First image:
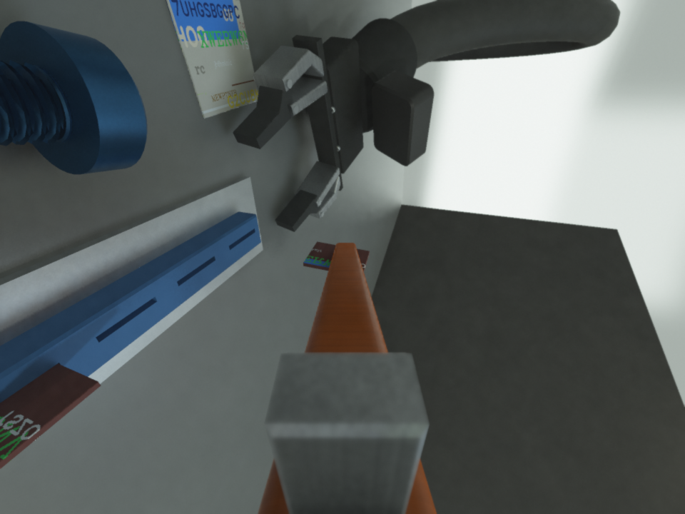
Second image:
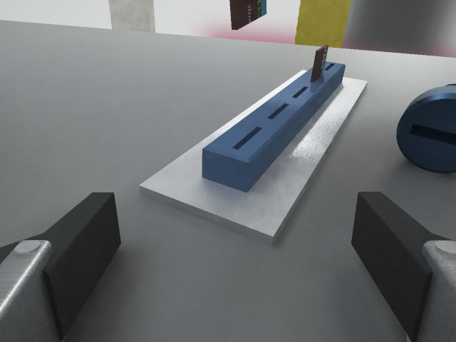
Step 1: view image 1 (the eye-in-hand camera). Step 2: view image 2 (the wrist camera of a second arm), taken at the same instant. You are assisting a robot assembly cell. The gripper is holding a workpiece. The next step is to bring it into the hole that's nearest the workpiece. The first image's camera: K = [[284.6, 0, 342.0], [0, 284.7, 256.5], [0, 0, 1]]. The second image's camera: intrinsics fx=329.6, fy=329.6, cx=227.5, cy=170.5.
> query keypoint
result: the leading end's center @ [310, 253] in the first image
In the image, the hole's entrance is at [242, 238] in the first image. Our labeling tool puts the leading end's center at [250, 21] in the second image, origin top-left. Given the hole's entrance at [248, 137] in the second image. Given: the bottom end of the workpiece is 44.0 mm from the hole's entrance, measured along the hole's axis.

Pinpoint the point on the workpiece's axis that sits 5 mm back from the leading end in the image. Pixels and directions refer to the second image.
[249, 5]
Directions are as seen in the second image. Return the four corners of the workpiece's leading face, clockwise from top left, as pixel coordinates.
[231, 30], [261, 14], [266, 14], [237, 30]
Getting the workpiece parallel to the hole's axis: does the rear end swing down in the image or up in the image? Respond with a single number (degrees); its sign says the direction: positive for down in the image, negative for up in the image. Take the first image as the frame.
0
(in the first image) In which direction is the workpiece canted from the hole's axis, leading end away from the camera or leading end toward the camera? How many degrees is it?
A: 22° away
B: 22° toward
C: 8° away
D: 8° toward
D
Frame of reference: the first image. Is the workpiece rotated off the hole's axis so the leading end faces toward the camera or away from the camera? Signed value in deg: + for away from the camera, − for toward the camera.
-8
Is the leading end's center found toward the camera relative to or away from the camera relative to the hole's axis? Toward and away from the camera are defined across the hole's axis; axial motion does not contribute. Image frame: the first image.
away
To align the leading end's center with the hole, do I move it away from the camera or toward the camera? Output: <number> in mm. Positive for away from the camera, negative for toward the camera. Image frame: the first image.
-2.5
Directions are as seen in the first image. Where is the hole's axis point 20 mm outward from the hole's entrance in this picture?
[271, 243]
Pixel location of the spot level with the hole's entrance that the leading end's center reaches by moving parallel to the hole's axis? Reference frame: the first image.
[245, 241]
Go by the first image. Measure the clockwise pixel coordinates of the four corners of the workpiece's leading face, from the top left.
[316, 241], [316, 244], [303, 266], [303, 262]
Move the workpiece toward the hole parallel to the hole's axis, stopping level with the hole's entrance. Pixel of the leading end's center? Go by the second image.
[241, 137]
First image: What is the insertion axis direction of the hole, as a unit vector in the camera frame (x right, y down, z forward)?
[-0.94, -0.17, 0.30]
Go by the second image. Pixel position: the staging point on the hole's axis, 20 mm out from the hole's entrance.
[252, 90]
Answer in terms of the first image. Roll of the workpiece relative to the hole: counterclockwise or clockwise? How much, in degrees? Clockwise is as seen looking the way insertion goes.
0°
